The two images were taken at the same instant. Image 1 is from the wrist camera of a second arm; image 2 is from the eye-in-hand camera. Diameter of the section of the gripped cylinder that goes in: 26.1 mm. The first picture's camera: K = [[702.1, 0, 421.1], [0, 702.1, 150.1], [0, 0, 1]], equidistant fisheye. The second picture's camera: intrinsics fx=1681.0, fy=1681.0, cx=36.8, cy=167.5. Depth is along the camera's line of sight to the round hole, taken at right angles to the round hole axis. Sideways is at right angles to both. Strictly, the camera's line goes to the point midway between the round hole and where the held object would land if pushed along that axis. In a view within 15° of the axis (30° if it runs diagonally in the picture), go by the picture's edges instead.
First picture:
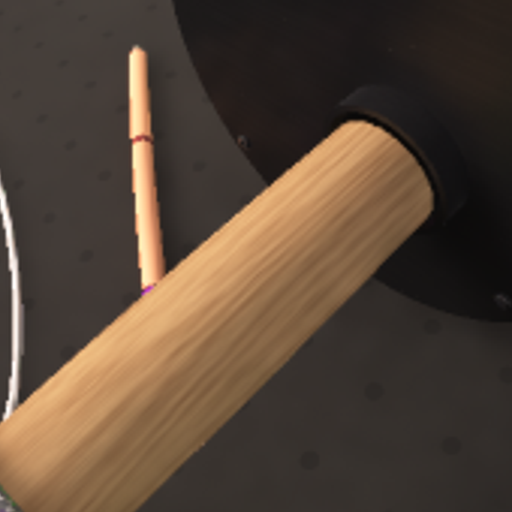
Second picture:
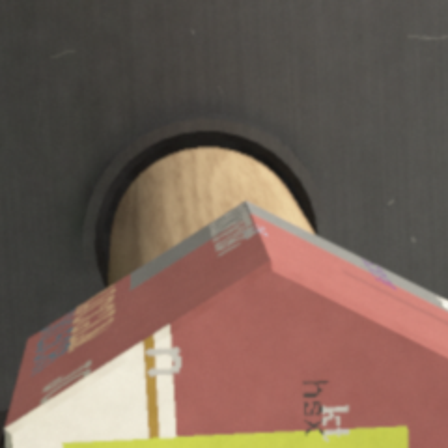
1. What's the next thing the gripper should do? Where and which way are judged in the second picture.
It's lined up and straight, so guide it straight in.
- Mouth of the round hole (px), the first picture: [382, 172]
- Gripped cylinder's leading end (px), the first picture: [382, 173]
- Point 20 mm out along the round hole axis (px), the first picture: [317, 232]
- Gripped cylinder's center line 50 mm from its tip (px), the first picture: [207, 337]
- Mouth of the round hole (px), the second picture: [205, 241]
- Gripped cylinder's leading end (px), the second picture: [206, 243]
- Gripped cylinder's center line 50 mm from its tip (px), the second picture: [227, 327]
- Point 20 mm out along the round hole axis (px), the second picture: [212, 269]
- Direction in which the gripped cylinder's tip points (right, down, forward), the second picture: [0.06, -0.14, 0.99]
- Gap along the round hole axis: 0 mm
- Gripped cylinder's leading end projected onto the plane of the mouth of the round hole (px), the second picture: [206, 242]
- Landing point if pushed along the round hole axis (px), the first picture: [383, 173]
